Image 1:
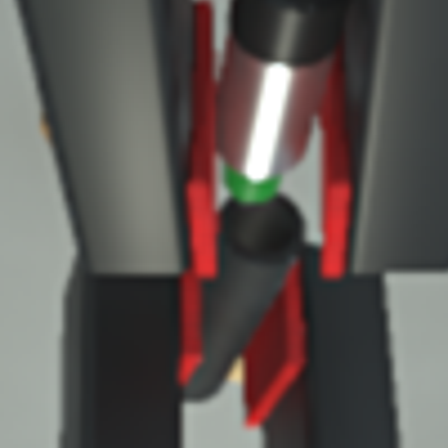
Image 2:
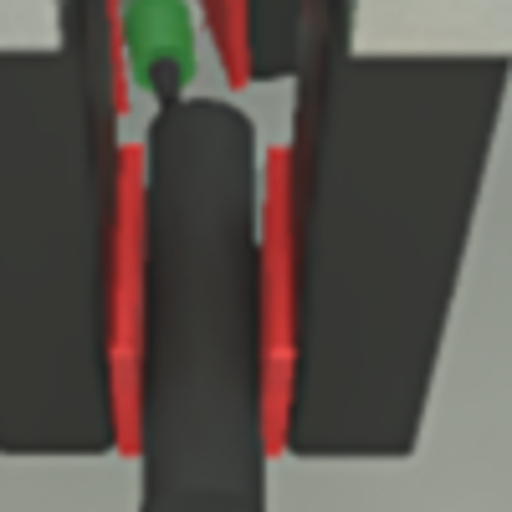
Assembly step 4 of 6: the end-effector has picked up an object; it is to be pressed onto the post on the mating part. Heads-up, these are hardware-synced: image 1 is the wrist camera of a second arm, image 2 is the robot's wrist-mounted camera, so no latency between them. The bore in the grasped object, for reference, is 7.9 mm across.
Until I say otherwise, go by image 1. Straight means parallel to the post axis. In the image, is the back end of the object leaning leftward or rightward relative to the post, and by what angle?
Leftward, 7°
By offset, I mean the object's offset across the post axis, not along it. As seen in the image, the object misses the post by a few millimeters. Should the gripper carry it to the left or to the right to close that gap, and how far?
To the left, 2.6 mm
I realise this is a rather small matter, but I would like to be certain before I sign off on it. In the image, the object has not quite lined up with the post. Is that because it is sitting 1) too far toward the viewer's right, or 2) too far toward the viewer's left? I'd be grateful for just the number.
1
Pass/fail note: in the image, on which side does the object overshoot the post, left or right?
Right
